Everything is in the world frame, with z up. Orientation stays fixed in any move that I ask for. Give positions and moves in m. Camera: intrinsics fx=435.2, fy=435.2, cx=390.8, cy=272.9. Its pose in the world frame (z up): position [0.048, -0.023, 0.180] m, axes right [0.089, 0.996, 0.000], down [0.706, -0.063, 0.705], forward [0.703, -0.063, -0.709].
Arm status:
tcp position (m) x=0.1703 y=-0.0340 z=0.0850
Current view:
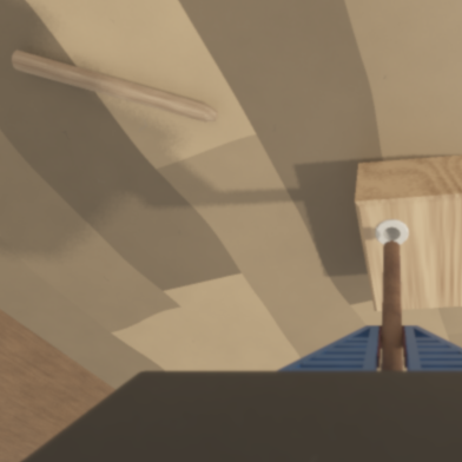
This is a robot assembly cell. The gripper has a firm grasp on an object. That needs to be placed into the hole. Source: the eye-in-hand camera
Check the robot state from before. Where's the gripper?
x=0.1703 y=-0.0340 z=0.0850

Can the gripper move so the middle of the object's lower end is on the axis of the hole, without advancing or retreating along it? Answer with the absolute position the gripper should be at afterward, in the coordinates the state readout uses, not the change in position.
x=0.1702 y=-0.0339 z=0.0850
